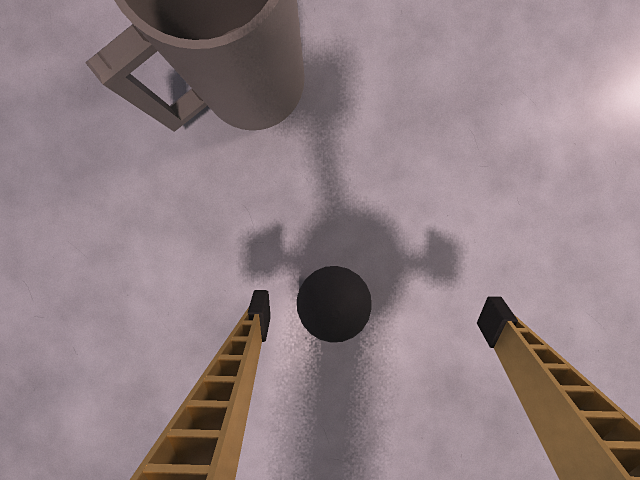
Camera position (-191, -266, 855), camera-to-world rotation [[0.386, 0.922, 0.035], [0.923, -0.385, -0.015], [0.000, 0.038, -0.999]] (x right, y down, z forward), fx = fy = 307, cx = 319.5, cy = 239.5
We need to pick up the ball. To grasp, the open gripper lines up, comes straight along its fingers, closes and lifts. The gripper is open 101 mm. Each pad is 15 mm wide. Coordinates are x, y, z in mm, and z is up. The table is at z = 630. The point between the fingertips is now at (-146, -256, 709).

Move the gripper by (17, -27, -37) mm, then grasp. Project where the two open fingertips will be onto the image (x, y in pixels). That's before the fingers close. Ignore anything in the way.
(249, 331) and (417, 336)

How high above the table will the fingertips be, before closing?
42 mm

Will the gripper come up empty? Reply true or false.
true
